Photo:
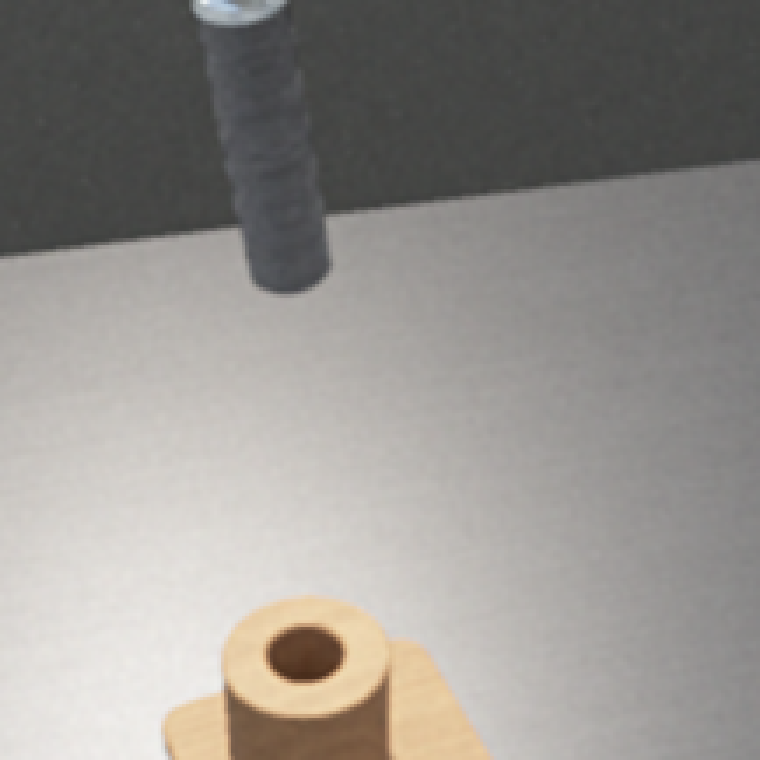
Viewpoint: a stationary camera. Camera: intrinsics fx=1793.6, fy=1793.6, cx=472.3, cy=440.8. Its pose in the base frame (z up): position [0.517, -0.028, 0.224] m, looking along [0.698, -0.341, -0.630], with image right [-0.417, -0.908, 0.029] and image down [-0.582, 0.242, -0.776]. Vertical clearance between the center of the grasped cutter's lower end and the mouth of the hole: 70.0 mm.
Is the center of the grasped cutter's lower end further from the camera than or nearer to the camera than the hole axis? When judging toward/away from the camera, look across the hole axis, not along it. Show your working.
Lower end at (291, 273), hole at (305, 653)
Gap along the axis ≈ 70.0 mm
Pushed straight in, it lands at (307, 667)
Its miss has a component of 14.3 px nearer to the camera
Scale that way ≈ 4.86 px/mm
Offset = 14.3 / 4.86 = 2.9 mm
Answer: nearer

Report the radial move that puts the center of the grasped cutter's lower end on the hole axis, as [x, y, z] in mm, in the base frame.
[2.9, -0.7, 0.0]

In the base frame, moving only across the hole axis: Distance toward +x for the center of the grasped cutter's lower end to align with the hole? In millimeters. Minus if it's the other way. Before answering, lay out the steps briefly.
Move to the right ≈ -0.2 mm, along [-0.32, -0.95, 0.00]
Move further from the camera ≈ 2.9 mm, along [0.95, -0.32, 0.00]
x: -0.2 × -0.32 + 2.9 × 0.95 = 2.8 mm
Answer: 2.8

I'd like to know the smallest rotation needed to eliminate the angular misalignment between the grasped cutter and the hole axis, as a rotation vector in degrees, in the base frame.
[8, 3, 0]

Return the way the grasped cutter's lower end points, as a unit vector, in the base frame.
[0.06, -0.14, -0.99]

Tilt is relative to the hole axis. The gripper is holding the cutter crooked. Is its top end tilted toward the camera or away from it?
toward

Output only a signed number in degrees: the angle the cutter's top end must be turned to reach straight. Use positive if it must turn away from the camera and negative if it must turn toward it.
6

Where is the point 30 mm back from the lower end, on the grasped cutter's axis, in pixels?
(253, 68)

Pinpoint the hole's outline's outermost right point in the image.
(345, 651)

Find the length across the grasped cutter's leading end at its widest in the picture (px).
66 px

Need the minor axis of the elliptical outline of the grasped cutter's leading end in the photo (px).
42 px

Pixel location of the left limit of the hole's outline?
(265, 655)

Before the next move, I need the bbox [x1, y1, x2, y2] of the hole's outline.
[265, 625, 345, 682]

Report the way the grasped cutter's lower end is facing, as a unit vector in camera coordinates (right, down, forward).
[0.07, 0.70, 0.71]
